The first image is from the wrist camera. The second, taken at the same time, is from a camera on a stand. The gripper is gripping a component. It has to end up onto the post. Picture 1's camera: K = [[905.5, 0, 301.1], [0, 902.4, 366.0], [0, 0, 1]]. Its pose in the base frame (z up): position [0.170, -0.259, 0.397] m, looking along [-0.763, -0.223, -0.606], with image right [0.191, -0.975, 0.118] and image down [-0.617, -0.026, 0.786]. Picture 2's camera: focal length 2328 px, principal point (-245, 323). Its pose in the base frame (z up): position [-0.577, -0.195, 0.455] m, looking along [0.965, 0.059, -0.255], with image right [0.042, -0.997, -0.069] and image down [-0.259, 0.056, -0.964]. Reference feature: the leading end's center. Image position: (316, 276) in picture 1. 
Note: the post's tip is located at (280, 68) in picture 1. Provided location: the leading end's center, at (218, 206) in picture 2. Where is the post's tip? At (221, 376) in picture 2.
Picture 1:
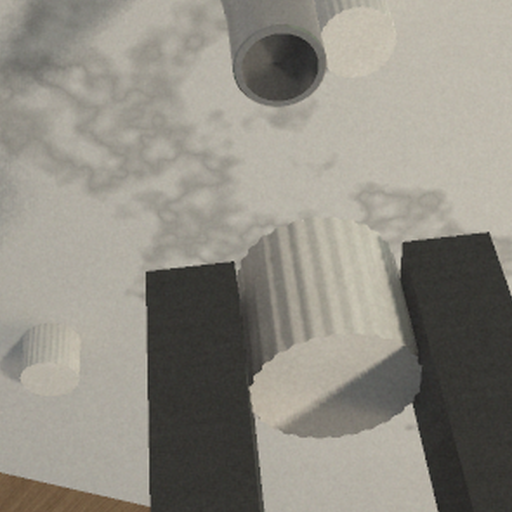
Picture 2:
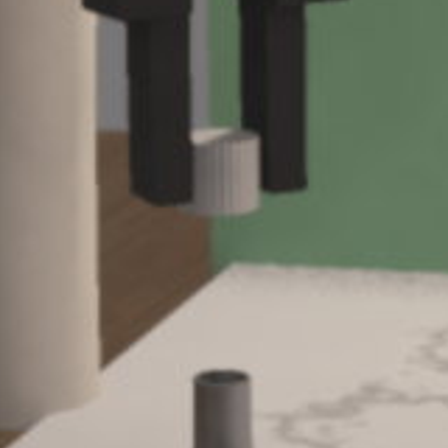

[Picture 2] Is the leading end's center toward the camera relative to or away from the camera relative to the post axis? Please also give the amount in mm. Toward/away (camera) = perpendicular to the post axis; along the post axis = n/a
0.2 mm toward
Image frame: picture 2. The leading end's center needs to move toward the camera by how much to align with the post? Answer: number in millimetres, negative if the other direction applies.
-0.2
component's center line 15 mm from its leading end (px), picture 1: (330, 357)
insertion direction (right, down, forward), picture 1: [-0.12, -0.79, 0.61]
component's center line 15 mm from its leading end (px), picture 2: (217, 155)
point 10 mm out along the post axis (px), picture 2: (221, 343)
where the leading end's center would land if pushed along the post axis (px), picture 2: (221, 377)
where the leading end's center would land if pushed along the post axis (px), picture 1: (279, 69)
